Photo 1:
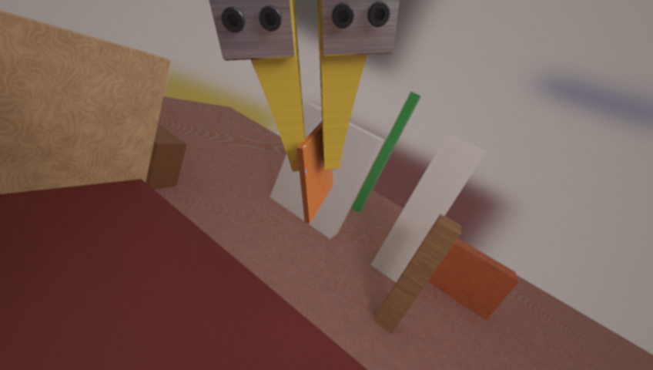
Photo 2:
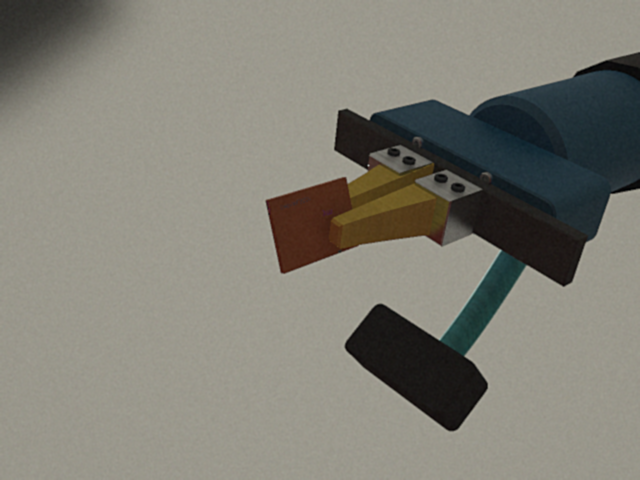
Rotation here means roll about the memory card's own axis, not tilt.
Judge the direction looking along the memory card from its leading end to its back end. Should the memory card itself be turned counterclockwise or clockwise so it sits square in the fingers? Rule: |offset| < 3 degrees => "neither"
clockwise
